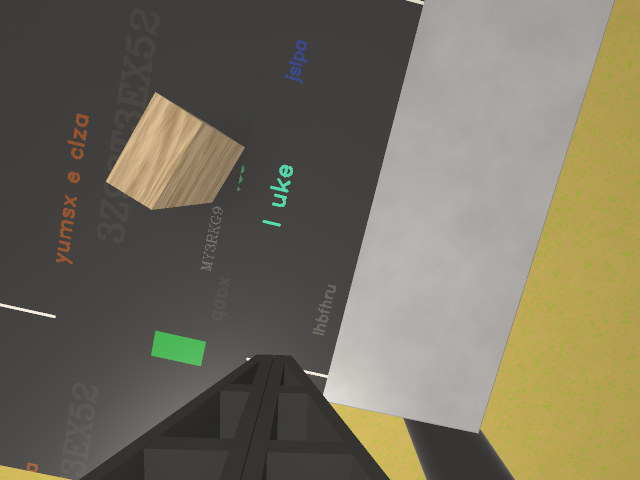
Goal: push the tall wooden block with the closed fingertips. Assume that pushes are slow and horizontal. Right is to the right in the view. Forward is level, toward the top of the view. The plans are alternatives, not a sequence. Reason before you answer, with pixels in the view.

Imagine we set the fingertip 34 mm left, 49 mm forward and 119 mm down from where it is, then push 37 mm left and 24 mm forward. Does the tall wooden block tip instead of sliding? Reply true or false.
Center of mass: (190, 160)
Path: (237, 192) to (171, 150)
The push is 61 mm up, and the edge of the base is 12 mm past the center of mass.
Tipping takes table friction over about 0.2, and most tables have more.
Answer: true

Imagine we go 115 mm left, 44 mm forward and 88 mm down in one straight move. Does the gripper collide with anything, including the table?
Path of the gripper's tip: (273, 375) to (62, 204)
Height above the table: 180 mm to 92 mm
Nothing is in the way.
Answer: No
